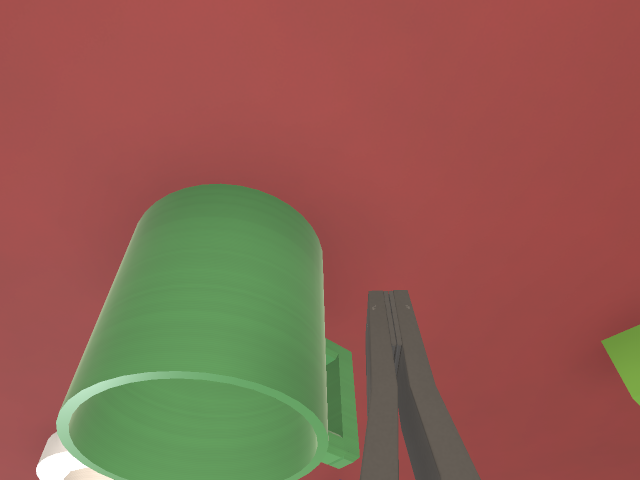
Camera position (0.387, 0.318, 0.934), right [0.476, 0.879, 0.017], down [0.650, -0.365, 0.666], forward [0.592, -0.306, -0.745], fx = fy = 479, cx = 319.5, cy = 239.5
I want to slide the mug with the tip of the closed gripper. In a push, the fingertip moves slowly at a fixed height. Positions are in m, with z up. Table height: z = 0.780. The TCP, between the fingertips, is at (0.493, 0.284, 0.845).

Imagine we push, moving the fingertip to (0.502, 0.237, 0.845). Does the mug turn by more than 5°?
No
